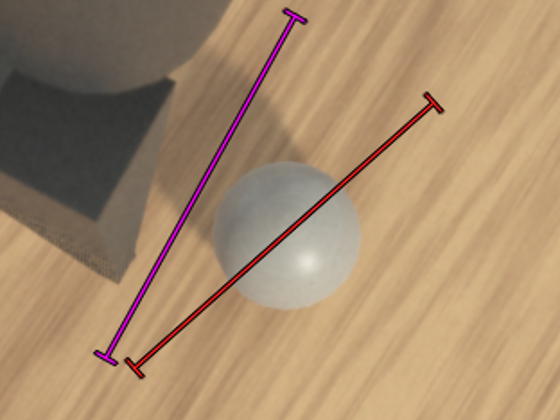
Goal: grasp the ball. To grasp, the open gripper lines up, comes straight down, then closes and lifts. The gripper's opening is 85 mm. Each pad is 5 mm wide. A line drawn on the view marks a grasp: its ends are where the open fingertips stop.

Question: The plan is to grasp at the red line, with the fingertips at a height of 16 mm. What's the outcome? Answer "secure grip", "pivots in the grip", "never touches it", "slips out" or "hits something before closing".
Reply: secure grip
